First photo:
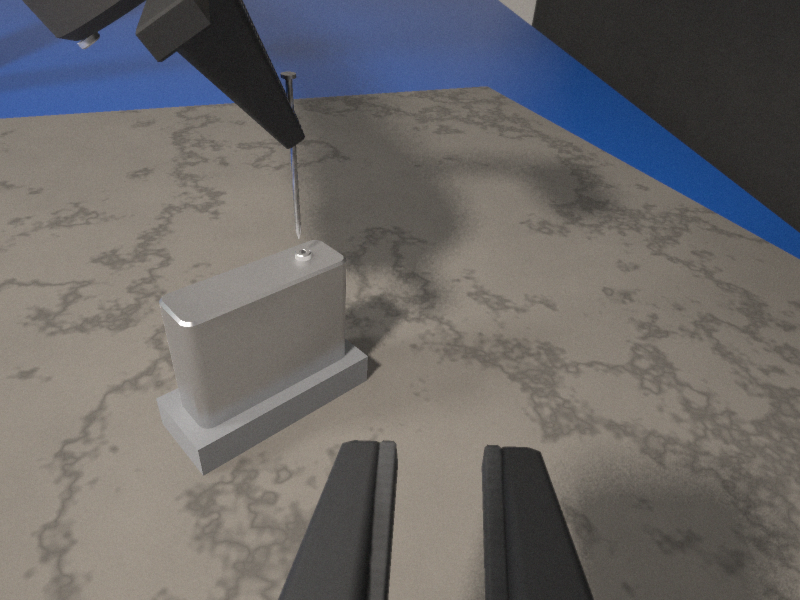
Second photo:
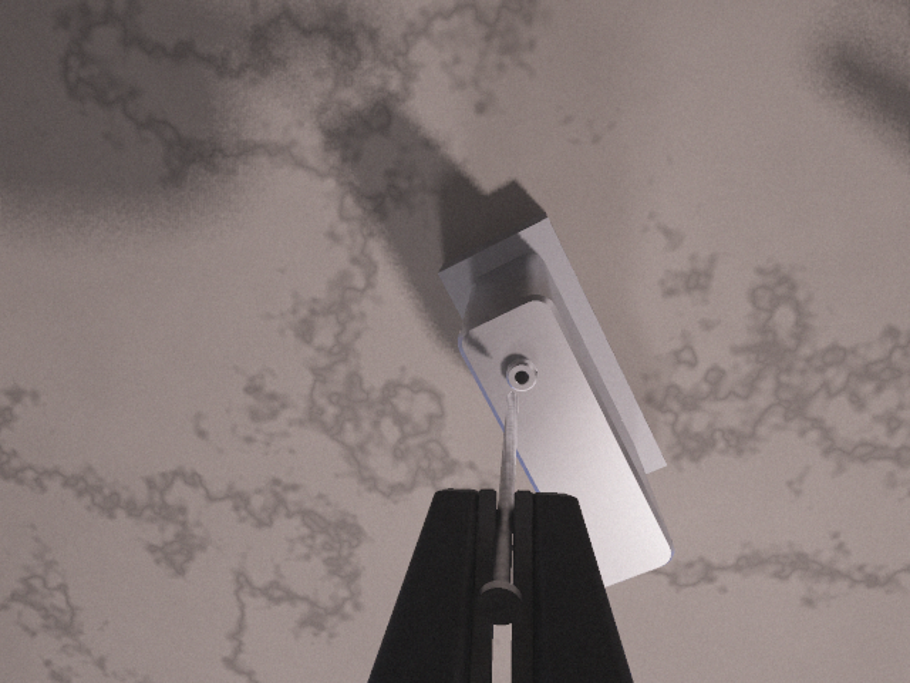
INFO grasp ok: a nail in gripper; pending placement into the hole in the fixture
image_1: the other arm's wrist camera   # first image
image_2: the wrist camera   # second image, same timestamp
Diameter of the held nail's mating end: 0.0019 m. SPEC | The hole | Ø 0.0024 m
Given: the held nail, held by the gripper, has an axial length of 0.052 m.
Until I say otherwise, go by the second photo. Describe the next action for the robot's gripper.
Move the nail 1.5 mm right and 1.0 mm toward the camera. Then push it straight in.
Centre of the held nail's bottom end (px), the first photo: [298, 239]
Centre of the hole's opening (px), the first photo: [302, 251]
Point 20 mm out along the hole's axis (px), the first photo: [300, 196]
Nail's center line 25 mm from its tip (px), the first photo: [294, 166]
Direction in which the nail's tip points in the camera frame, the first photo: [-0.05, 0.81, 0.58]
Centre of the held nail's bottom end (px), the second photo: [513, 391]
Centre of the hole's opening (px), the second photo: [521, 377]
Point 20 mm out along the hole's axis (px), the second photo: [523, 426]
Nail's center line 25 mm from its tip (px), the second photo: [508, 465]
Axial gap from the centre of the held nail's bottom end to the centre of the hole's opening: 4.0 mm
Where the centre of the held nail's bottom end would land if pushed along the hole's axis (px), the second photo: [513, 382]
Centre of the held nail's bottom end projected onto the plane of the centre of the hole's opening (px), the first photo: [299, 249]

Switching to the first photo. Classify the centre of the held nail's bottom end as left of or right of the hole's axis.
Left

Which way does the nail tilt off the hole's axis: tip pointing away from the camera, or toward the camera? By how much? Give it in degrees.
1° toward
